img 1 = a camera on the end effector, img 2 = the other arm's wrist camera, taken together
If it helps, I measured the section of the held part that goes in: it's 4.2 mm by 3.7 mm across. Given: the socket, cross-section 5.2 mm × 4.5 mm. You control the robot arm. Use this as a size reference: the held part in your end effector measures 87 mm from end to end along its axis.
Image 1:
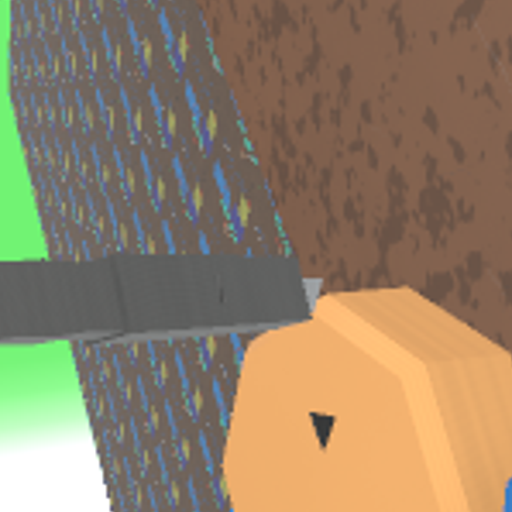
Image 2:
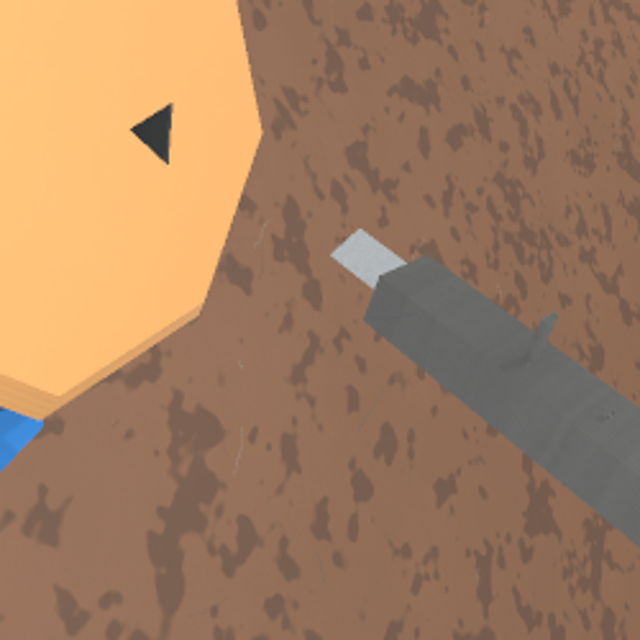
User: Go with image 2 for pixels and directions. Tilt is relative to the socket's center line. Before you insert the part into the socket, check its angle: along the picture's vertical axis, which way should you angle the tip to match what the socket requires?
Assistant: Down
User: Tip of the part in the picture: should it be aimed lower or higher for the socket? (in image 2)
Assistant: lower
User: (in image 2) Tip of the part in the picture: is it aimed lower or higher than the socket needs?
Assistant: higher
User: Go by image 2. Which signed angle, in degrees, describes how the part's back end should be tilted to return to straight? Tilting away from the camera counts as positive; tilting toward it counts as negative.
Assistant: -5°
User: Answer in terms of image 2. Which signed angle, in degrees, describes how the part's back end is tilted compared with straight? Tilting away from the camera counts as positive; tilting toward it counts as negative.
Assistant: +5°
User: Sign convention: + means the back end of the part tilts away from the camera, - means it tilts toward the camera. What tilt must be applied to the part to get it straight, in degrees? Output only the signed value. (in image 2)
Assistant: -5
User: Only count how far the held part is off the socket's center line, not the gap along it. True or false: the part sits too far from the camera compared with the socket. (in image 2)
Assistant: True
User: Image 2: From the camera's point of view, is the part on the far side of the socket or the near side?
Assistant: The far side
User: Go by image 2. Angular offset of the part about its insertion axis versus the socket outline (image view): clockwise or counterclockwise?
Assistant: counterclockwise
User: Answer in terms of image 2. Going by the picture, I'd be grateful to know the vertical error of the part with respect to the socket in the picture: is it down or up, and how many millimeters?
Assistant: Down, 9.3 mm
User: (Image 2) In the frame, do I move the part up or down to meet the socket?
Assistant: up
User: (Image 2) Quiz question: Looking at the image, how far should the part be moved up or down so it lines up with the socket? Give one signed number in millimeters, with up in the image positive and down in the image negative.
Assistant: +9.3 mm
